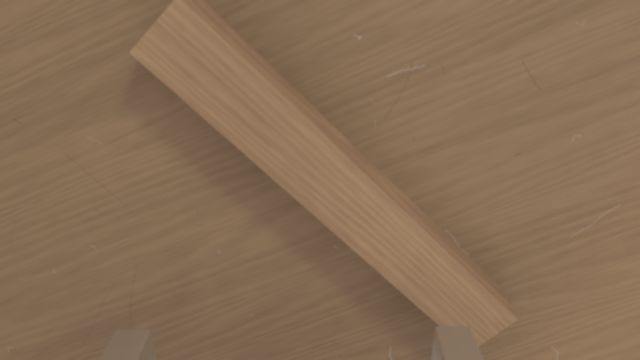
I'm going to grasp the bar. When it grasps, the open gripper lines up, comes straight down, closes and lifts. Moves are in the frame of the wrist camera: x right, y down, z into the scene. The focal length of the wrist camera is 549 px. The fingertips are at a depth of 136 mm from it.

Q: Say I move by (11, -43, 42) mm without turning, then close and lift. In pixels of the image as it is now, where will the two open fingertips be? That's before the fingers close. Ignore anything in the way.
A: (227, 184) and (438, 180)

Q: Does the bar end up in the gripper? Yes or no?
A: Yes

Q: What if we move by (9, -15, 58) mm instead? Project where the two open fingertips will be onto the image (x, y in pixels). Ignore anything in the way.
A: (230, 264) and (422, 262)
